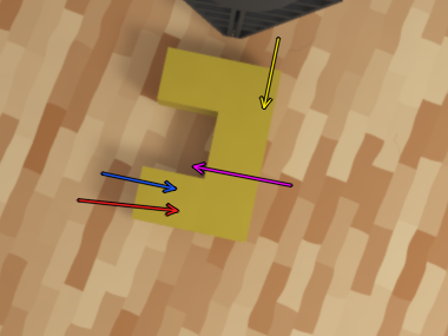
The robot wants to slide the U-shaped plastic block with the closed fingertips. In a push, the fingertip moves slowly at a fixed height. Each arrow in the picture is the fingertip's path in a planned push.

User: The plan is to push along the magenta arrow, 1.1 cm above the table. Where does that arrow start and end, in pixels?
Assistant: From [291, 185] to [194, 166]

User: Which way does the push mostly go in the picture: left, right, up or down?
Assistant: left

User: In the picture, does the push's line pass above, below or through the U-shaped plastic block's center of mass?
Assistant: Below it

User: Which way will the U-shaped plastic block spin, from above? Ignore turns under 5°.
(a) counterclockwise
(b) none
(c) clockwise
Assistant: c
